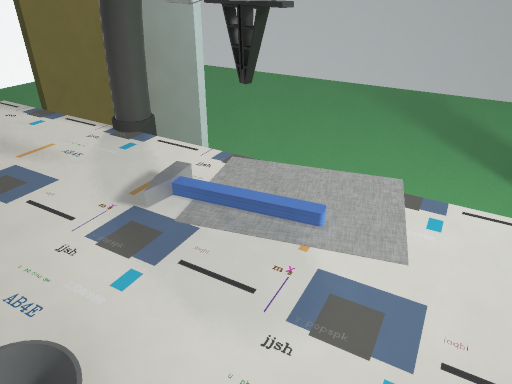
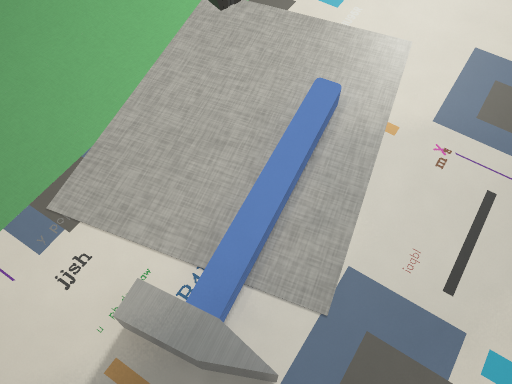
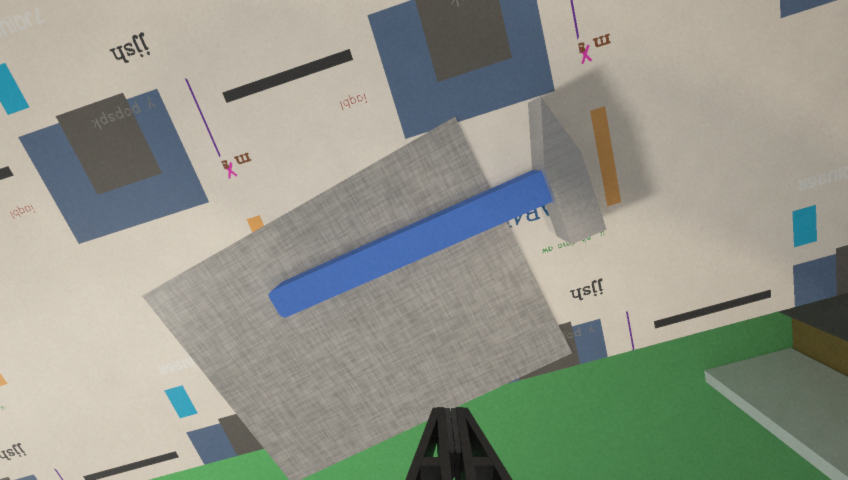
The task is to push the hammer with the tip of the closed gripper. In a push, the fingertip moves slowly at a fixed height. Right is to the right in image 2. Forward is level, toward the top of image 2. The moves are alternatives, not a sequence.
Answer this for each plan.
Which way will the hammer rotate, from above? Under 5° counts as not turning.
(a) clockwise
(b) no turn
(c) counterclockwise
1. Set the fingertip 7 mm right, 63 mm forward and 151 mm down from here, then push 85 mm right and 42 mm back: a
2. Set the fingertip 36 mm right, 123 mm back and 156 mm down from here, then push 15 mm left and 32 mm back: a
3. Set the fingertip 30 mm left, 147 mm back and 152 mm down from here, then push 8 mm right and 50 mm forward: b
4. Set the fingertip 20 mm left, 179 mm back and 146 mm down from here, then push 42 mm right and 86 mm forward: c
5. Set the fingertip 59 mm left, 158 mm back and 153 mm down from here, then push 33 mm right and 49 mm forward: b
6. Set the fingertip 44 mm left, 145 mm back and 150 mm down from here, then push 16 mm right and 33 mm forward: b
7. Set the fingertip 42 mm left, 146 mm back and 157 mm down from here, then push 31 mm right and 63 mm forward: b
